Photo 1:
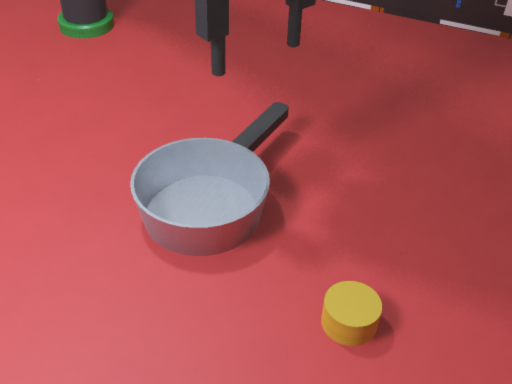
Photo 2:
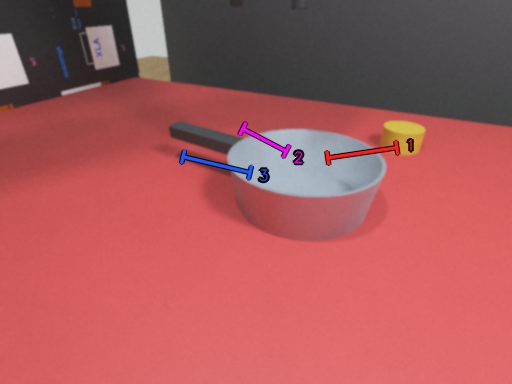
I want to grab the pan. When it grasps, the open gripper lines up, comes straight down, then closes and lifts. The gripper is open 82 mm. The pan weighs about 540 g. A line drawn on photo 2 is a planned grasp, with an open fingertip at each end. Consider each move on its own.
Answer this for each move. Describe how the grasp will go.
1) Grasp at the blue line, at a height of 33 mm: It swings in the fingers, since they grip too far from its center of mass.
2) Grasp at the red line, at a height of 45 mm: It swings in the fingers, since they grip too far from its center of mass.
